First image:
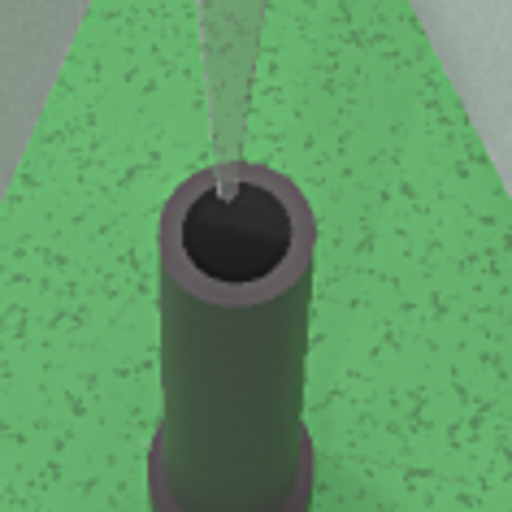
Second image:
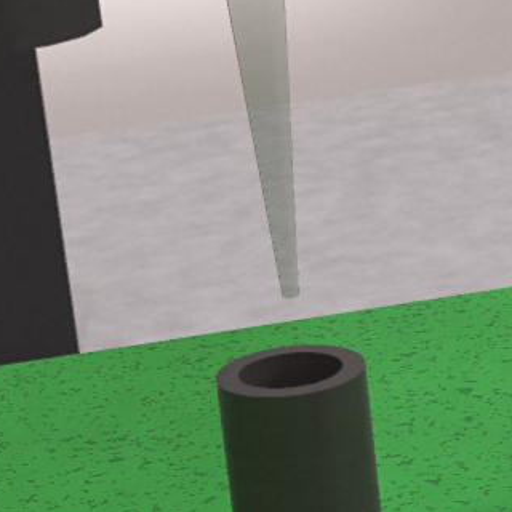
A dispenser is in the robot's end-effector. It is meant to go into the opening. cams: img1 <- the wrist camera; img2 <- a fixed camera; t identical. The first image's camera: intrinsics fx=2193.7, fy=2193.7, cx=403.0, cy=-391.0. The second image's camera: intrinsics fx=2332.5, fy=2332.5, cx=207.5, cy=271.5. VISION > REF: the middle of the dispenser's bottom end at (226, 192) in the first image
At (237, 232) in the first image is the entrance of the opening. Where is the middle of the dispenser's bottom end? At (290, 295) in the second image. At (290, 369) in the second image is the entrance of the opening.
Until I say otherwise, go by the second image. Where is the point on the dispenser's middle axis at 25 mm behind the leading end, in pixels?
(263, 60)

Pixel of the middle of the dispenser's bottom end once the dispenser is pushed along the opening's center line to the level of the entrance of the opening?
(298, 367)

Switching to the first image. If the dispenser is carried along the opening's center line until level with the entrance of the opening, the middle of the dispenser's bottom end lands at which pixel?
(226, 232)

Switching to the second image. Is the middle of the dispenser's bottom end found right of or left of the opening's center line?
Right

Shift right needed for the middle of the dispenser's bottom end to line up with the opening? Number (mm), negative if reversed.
-0.9

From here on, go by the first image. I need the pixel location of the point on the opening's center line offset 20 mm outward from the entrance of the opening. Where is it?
(239, 127)

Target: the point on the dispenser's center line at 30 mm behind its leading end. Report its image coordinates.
(230, 20)

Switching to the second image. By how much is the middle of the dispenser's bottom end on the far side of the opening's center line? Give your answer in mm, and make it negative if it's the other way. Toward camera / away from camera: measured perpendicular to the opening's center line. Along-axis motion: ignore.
+0.6

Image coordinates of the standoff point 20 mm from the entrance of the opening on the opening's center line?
(269, 186)

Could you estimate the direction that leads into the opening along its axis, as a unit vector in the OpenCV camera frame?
[0.12, 0.95, 0.29]

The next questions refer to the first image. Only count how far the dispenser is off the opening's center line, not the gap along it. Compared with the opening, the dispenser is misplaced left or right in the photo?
Left

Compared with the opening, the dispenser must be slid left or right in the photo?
Right
